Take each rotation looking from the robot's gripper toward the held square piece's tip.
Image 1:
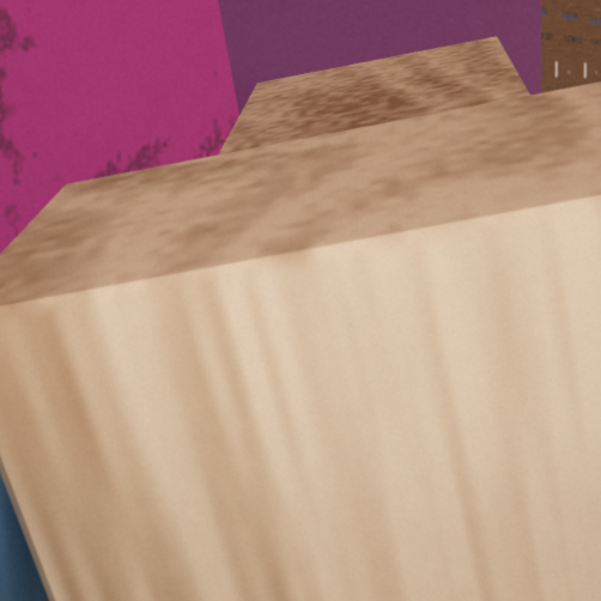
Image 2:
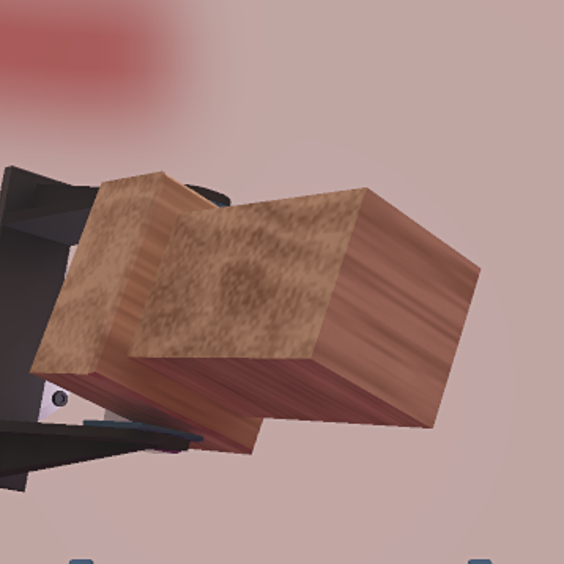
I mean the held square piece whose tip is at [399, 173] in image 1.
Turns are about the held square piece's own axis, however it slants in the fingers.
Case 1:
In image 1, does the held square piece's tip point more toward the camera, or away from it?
away
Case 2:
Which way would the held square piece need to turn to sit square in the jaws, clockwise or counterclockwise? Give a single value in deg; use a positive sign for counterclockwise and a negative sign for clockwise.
-11.1
